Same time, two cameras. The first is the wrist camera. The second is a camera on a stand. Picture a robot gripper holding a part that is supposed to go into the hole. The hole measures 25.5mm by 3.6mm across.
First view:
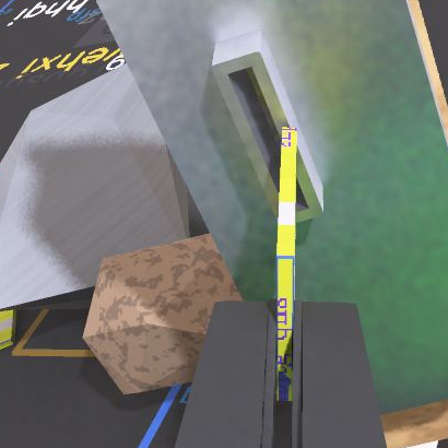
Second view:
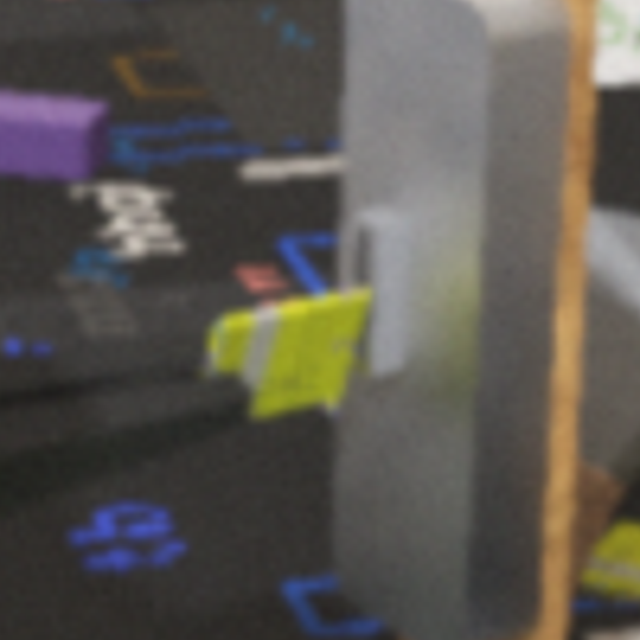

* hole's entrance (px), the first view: [270, 144]
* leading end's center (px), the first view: [288, 196]
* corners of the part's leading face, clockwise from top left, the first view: [282, 126], [296, 127], [295, 259], [281, 259]
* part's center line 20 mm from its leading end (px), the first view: [286, 276]
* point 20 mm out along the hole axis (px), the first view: [266, 222]
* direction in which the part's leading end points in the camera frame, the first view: [0.00, -0.60, 0.80]
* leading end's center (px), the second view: [354, 342]
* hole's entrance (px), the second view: [361, 295]
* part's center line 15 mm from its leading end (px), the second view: [285, 358]
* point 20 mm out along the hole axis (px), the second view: [269, 318]
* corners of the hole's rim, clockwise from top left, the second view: [357, 226], [369, 232], [365, 364], [353, 357]
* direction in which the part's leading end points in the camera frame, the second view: [0.87, -0.21, 0.43]
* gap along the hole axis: 0.12 cm
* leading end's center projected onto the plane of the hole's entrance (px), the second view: [359, 340]
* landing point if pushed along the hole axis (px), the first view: [289, 191]

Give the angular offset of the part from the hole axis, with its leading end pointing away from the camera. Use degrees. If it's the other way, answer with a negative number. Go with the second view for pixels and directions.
0

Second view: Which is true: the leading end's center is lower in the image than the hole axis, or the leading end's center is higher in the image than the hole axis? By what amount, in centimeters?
0.78 cm lower

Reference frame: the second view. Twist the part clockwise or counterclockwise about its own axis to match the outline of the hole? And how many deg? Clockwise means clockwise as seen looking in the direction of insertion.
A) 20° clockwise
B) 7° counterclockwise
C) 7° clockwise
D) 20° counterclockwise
D

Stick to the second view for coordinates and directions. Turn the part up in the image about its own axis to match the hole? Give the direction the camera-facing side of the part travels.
yes

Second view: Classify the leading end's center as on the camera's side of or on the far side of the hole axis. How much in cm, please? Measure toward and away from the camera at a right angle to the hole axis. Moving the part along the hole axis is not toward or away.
0.40 cm to the far side

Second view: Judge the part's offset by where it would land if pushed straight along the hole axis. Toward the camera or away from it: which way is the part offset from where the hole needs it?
Away

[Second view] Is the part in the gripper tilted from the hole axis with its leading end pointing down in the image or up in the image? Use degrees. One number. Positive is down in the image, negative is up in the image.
1
